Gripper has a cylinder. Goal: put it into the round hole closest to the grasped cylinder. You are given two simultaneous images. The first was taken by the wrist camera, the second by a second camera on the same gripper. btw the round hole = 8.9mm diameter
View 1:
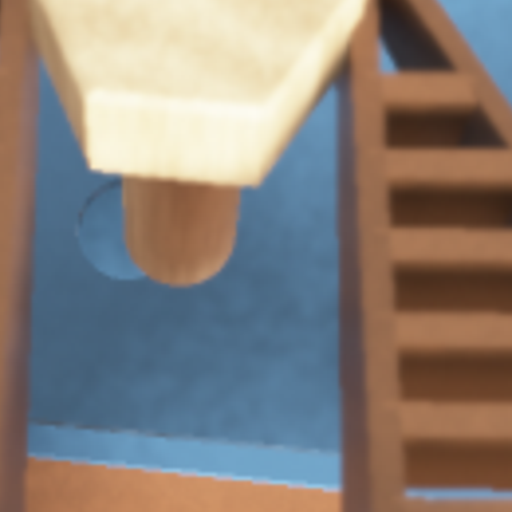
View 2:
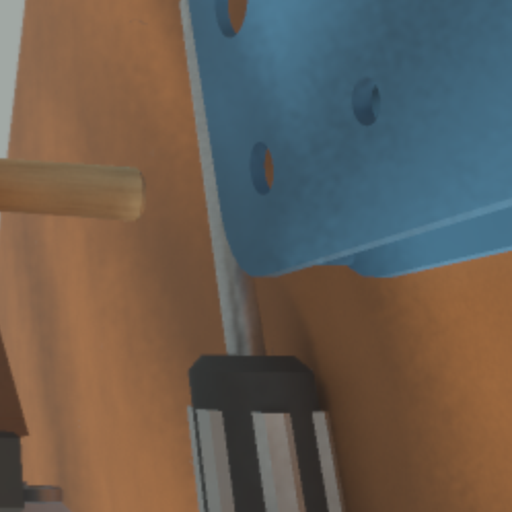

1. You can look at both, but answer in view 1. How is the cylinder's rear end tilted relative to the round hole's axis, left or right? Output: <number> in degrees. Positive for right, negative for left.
1

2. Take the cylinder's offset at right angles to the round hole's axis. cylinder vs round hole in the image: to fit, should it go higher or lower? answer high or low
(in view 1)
high

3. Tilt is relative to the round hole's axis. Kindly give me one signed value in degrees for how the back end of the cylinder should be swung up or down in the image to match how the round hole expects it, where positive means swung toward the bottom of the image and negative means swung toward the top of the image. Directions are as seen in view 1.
+4°

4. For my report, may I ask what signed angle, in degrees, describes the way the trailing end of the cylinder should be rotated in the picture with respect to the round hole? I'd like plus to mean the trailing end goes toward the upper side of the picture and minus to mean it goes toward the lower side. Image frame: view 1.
-4°

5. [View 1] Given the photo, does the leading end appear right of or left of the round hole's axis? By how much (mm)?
Right, 5 mm
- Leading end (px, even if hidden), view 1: [179, 233]
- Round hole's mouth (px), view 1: [128, 228]
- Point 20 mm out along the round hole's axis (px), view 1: [122, 162]
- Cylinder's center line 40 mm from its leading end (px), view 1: [190, 16]
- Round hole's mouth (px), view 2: [261, 168]
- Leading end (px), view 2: [140, 194]
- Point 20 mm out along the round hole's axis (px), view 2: [141, 168]
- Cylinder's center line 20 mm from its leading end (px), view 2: [14, 185]
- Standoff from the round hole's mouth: 22 mm
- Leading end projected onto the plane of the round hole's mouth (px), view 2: [280, 194]
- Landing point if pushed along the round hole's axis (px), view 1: [179, 299]
